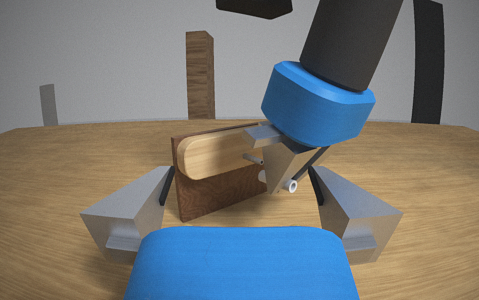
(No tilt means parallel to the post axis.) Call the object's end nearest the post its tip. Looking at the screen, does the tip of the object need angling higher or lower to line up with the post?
Higher
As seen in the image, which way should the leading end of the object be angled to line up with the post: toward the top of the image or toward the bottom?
top
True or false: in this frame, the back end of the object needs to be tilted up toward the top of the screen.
False
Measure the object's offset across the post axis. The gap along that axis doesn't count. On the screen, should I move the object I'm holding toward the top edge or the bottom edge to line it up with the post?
top
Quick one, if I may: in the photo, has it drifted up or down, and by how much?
Down, 9.8 mm
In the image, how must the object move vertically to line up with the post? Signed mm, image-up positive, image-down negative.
+9.8 mm
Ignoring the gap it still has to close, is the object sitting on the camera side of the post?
No
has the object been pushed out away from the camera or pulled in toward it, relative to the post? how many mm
pushed out away from the camera, 5.3 mm
